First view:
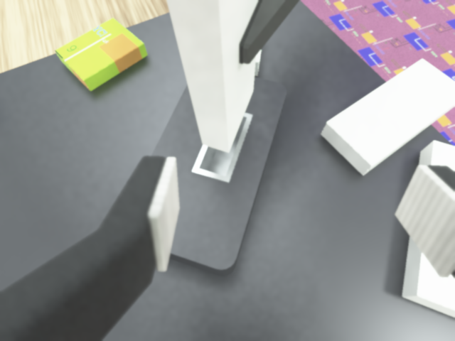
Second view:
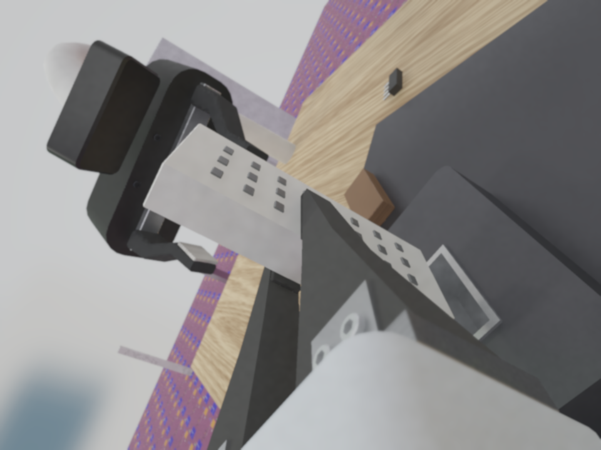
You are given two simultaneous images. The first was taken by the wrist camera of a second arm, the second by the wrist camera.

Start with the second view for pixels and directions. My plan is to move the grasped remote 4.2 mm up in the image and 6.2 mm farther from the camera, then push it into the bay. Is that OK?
Not yet. Swing the grasped remote's rear end 4° closer to the camera, pivoting on its tip. Then make that move, and push it straight in.
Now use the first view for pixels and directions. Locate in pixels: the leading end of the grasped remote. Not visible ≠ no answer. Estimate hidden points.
(228, 117)
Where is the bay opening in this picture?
(223, 141)
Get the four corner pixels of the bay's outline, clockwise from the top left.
(222, 110), (247, 117), (225, 176), (198, 168)
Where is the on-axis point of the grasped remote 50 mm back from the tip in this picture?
(225, 60)
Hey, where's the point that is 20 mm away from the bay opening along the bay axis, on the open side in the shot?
(223, 124)
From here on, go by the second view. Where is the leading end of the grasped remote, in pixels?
(423, 293)
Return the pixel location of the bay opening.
(448, 296)
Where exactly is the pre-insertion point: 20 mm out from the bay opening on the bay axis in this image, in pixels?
(417, 279)
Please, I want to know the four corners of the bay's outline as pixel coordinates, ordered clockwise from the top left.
(441, 252), (489, 319), (458, 349), (417, 278)
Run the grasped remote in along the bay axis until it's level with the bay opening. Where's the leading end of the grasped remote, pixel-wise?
(453, 308)
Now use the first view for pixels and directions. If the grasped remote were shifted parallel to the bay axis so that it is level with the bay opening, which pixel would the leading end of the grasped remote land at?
(229, 133)
